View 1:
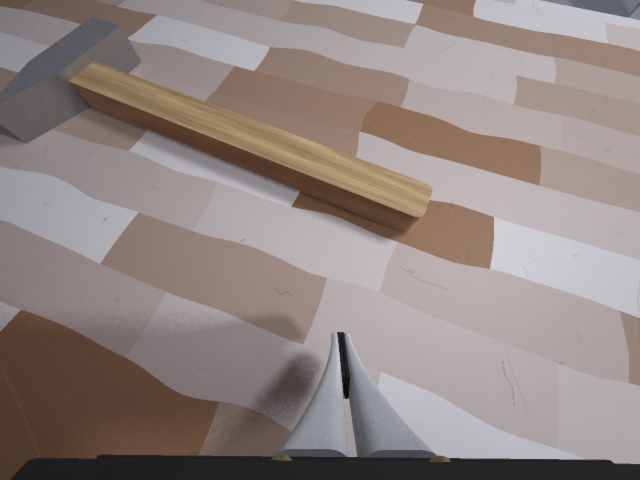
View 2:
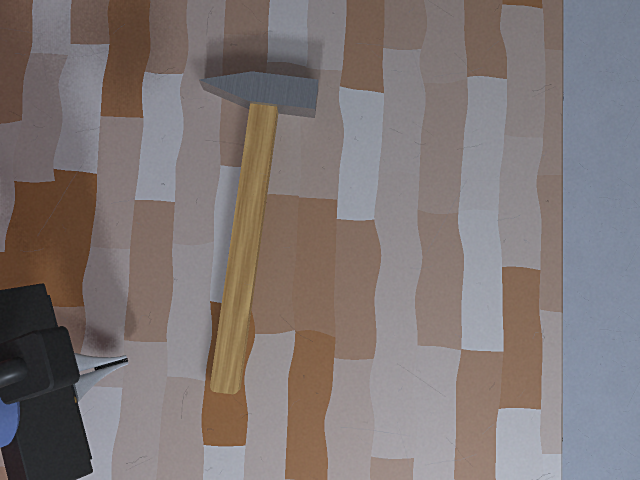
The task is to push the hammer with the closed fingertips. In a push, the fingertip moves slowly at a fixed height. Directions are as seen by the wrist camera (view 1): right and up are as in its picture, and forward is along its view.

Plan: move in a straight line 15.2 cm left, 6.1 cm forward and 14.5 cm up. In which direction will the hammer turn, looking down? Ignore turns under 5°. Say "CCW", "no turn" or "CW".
CCW
